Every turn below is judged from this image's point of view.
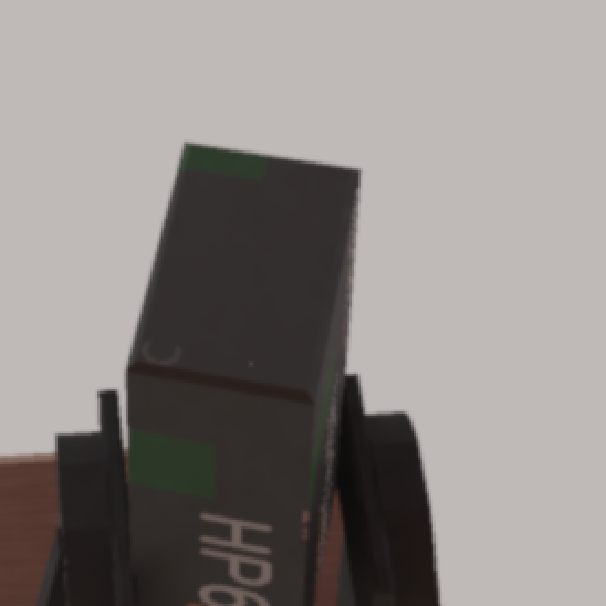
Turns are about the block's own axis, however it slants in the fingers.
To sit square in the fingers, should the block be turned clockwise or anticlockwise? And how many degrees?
anticlockwise, 17 degrees

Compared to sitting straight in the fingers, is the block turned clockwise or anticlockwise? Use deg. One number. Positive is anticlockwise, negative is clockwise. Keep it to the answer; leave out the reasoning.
-17
